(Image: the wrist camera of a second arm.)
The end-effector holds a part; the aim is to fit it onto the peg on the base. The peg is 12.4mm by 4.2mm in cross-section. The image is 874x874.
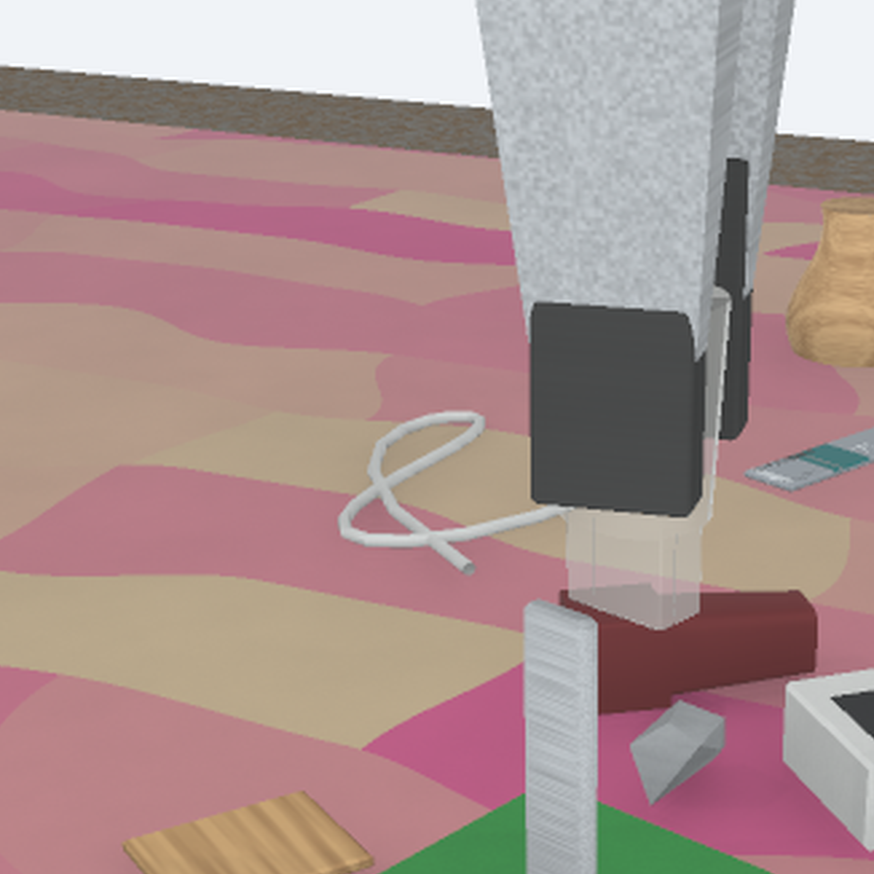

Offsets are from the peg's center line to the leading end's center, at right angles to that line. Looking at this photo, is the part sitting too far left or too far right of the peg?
It's sitting too far right.
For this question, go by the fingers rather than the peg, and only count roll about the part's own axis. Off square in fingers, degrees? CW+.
+27°
